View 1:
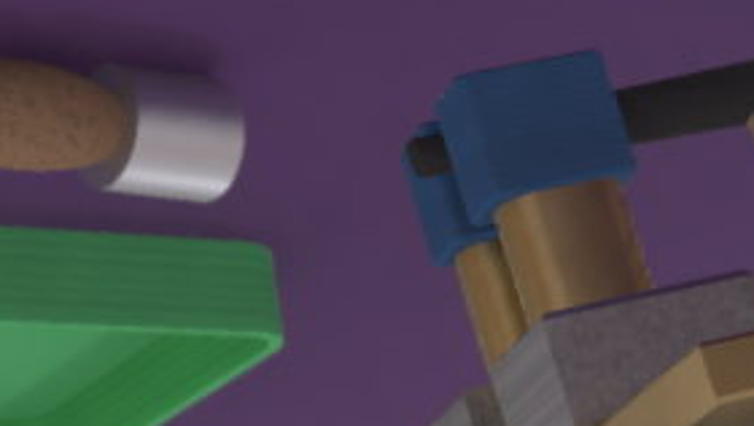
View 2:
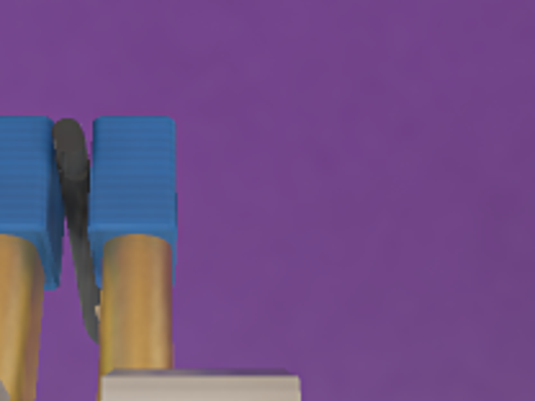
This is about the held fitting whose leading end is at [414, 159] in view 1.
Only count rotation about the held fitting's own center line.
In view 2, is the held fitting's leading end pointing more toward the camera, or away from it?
toward

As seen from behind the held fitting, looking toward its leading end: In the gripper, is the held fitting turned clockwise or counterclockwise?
clockwise

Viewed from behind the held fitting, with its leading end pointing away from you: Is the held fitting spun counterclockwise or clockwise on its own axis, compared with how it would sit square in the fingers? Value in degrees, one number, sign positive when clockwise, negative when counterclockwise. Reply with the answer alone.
20

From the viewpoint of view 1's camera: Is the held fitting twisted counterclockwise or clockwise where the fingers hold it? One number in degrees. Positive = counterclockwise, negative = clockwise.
20
